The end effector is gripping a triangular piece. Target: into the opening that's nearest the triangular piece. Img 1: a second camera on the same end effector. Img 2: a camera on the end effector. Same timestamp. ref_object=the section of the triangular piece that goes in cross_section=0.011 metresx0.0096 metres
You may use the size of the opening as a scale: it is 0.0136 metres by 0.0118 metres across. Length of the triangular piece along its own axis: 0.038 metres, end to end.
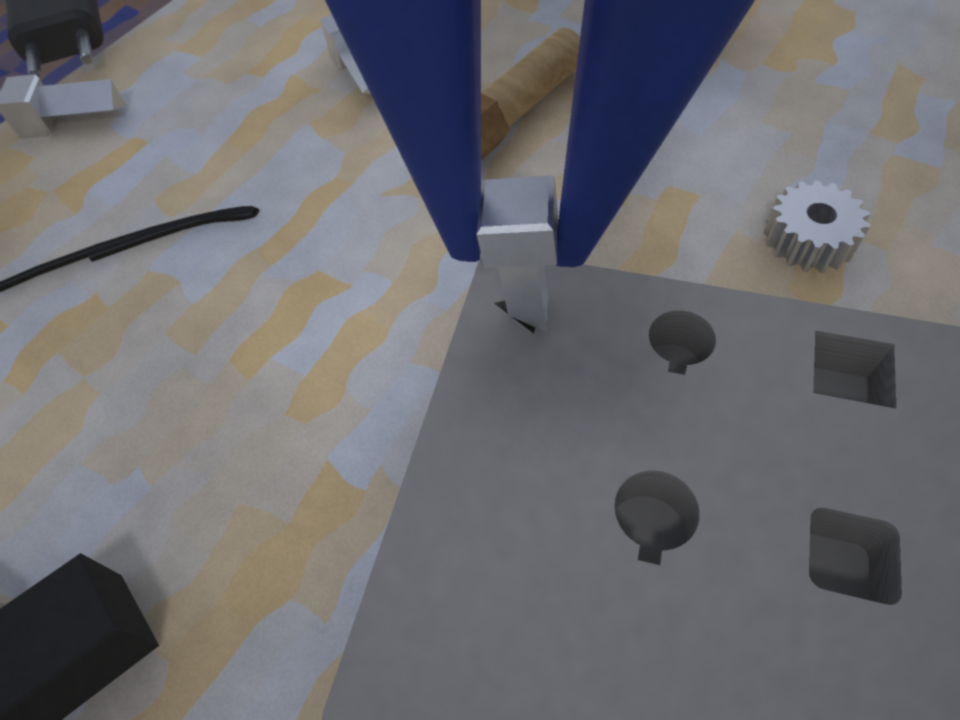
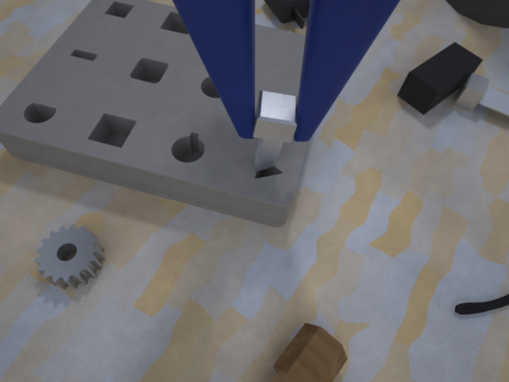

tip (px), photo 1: (534, 314)
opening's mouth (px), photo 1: (524, 308)
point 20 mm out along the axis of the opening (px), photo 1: (523, 255)
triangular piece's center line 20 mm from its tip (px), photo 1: (525, 260)
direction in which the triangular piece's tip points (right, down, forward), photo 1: [0.16, 0.53, 0.83]
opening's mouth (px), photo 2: (266, 169)
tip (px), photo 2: (261, 163)
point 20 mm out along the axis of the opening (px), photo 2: (270, 141)
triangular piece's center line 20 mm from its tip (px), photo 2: (269, 136)
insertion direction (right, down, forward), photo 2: [-0.05, 0.52, 0.86]
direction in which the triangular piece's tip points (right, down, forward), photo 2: [-0.15, 0.50, 0.85]
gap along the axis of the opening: 0.8 mm
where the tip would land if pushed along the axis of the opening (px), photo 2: (261, 164)
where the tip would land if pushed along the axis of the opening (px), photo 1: (534, 315)
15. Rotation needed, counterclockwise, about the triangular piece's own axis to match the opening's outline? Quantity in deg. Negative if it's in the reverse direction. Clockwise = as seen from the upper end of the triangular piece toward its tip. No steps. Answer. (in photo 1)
-11
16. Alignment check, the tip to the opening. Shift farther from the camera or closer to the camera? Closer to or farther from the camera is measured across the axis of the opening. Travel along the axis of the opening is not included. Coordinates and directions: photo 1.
farther
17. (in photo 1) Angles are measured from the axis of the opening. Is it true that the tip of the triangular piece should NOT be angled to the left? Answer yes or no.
no
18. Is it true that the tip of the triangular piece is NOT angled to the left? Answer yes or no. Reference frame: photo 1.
yes
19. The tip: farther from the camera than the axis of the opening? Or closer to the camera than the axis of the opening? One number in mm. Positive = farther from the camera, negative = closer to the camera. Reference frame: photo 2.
2.0
